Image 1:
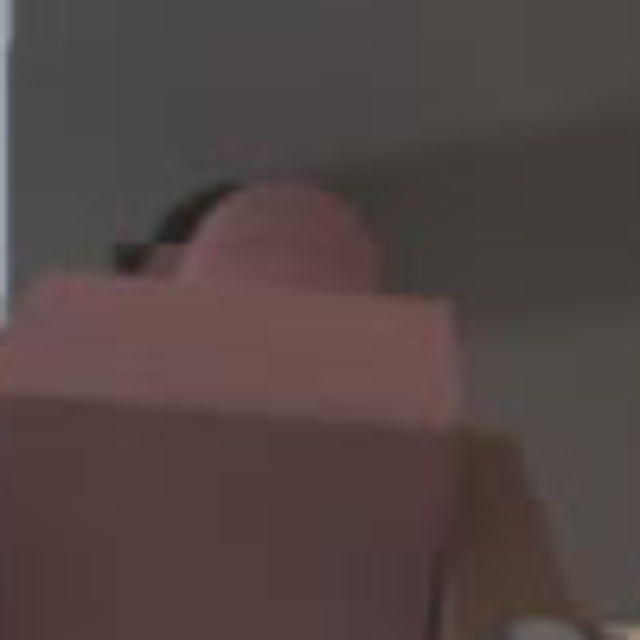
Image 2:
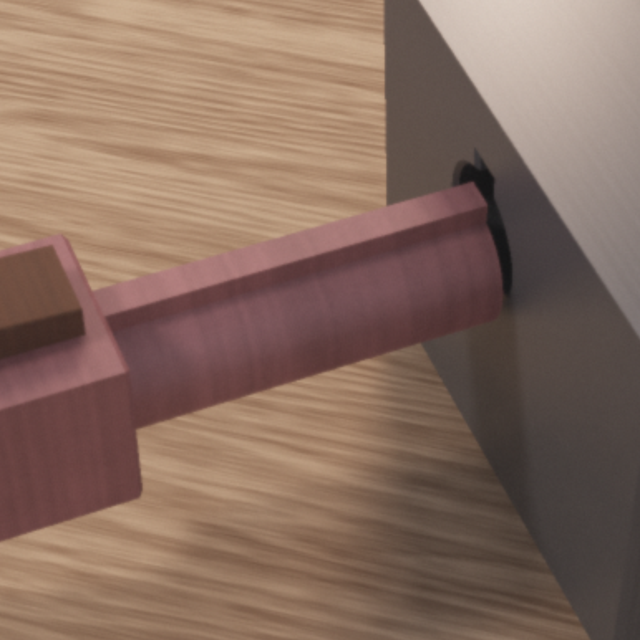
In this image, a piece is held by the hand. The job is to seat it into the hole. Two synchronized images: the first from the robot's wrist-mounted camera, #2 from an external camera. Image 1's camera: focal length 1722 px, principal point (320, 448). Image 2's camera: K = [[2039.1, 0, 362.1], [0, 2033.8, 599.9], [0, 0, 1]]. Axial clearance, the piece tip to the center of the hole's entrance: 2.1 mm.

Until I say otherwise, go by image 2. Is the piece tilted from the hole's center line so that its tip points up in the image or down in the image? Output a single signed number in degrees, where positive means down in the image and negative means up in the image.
1
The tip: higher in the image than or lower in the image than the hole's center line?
lower
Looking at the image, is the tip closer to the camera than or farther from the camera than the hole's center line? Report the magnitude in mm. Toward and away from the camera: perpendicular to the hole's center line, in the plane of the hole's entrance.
farther, 2.7 mm
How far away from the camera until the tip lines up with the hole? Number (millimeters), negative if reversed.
-2.7
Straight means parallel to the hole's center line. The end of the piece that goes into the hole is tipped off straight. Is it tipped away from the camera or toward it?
away
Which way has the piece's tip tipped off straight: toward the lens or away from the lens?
Away from the lens, by 2°.
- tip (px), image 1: (283, 276)
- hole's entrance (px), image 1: (246, 281)
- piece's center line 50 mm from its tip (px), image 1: (255, 389)
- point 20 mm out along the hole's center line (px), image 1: (241, 321)
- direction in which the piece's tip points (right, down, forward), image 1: [0.04, -0.33, 0.94]
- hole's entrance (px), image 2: (481, 231)
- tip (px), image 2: (474, 257)
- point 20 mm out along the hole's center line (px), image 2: (386, 261)
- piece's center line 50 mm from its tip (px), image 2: (233, 328)
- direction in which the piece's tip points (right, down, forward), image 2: [0.92, -0.31, 0.24]
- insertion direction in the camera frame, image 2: [0.92, -0.33, 0.20]
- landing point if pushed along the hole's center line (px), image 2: (484, 253)
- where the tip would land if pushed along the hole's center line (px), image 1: (283, 272)
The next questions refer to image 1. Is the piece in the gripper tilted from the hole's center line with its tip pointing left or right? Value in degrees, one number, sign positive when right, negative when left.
3
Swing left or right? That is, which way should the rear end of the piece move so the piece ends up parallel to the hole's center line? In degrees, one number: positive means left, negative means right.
-3
